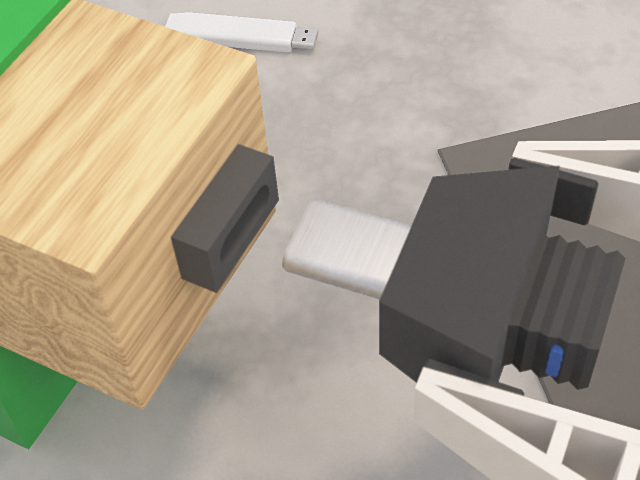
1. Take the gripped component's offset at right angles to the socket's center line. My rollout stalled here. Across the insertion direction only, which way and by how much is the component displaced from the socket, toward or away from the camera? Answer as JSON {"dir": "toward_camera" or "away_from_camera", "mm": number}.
{"dir": "away_from_camera", "mm": 1.9}
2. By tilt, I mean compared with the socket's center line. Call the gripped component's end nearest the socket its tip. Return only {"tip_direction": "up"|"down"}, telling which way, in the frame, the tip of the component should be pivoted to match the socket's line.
{"tip_direction": "up"}
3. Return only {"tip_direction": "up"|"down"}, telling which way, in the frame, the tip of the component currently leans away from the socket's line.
{"tip_direction": "down"}
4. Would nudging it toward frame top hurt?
Yes
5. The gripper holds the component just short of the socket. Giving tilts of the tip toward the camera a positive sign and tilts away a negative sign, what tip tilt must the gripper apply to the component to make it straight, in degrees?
-3°
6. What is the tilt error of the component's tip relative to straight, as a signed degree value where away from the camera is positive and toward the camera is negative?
-3°
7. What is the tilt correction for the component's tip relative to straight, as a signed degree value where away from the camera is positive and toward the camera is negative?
+3°
